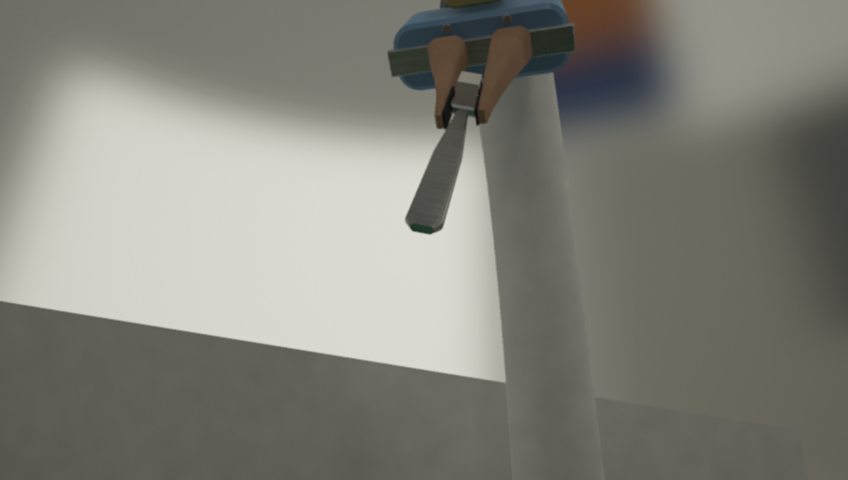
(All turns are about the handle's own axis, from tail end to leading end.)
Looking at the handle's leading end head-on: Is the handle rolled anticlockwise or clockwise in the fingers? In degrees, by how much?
Clockwise, 17.2°

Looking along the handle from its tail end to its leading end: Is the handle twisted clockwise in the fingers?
No

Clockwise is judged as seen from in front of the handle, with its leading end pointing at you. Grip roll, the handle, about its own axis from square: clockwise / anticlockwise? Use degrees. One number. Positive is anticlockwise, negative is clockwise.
-17.2

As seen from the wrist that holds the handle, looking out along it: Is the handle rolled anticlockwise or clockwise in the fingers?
Anticlockwise
